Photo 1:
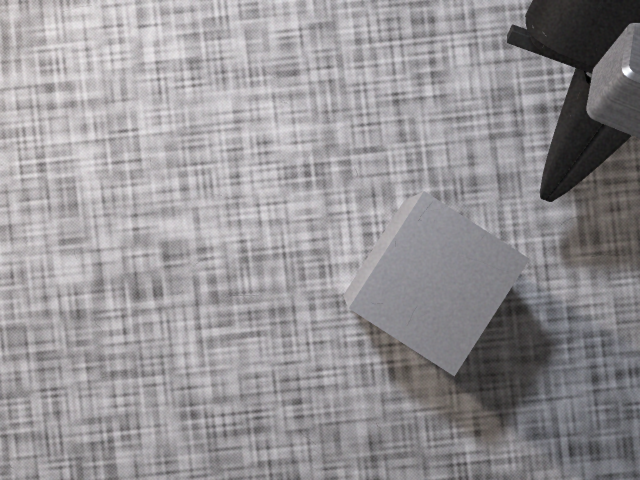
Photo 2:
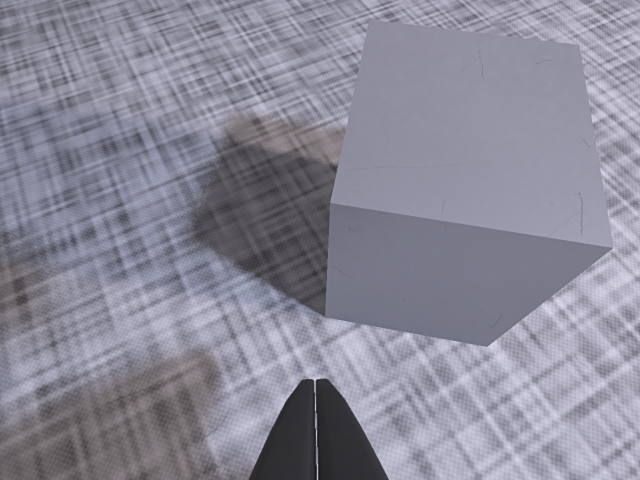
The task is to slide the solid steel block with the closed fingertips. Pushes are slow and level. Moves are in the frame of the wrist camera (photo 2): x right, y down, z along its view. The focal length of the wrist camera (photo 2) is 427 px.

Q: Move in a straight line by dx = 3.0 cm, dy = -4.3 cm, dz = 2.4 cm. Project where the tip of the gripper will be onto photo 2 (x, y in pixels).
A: (423, 206)

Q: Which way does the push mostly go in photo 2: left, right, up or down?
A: up

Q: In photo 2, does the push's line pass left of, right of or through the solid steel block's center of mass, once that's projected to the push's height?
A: Through it

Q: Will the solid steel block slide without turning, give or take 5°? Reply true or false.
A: true
